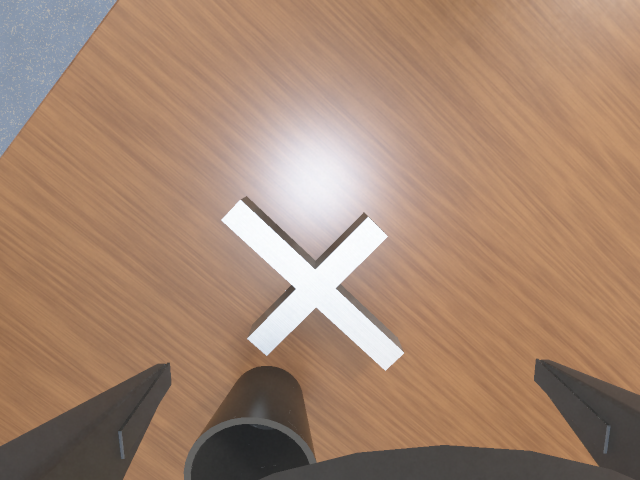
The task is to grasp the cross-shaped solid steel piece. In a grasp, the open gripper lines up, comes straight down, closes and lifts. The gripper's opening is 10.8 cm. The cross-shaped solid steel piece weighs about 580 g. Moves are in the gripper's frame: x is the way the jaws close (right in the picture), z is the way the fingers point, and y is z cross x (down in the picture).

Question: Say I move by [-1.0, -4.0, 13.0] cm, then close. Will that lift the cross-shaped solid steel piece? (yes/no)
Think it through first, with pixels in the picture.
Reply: Open fingertips: [222, 196] and [411, 195]
Their height above the table: 1.2 cm
Way in: clear.
The fingers overlap it by 1.0 cm from their tips.
They only catch its edge, so the first finger pushes it aside.
Answer: no
